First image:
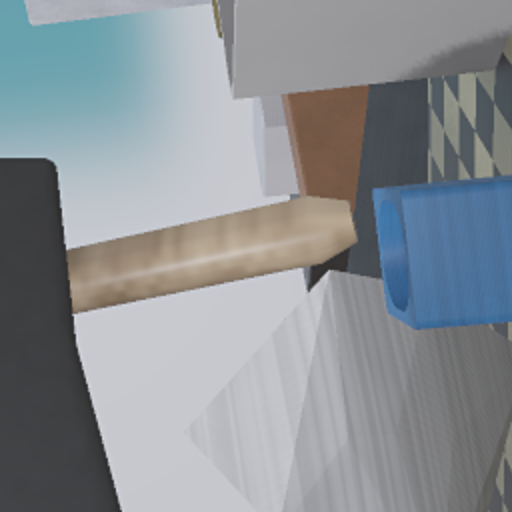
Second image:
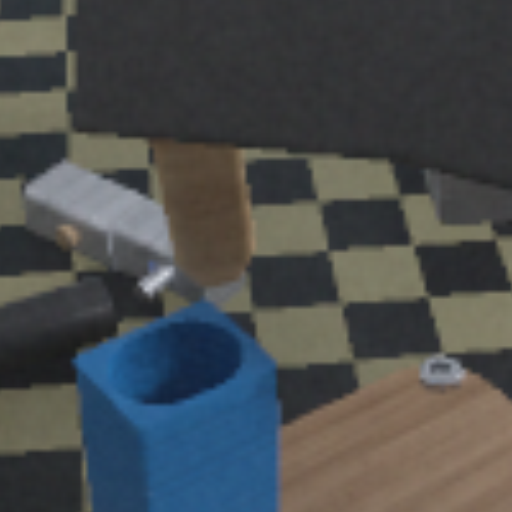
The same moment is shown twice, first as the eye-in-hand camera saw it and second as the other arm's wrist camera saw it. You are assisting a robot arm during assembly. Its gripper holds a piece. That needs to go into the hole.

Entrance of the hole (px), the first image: (393, 255)
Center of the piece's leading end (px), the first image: (353, 221)
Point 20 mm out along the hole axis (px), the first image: (210, 272)
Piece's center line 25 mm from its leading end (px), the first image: (123, 270)
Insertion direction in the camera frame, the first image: [0.98, -0.11, -0.15]
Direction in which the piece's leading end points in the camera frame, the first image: [0.92, -0.24, -0.32]
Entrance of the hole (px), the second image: (175, 361)
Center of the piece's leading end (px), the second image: (218, 274)
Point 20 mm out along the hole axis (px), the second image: (166, 213)
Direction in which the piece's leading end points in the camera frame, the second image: [0.03, 0.58, 0.81]
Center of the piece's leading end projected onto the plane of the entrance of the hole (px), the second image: (219, 309)
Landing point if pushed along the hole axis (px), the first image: (403, 216)

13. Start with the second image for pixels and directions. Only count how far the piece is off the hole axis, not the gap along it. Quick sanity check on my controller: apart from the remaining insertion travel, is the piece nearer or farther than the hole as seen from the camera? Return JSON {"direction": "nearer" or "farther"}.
{"direction": "farther"}

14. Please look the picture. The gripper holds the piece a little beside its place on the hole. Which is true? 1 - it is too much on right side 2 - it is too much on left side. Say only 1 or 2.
1

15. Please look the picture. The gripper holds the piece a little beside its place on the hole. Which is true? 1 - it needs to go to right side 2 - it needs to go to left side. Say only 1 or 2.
2

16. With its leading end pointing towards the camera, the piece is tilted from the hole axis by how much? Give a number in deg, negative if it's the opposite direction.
-11.7

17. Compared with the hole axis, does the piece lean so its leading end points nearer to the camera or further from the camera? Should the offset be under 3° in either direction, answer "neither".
Further

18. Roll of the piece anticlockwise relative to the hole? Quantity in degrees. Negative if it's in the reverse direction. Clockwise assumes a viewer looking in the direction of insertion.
-23.0

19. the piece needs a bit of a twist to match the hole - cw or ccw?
ccw

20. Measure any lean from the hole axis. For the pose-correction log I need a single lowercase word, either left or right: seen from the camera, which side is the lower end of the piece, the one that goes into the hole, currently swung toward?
right

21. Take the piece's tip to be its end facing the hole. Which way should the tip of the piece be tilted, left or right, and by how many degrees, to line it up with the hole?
Left, 5.1 degrees
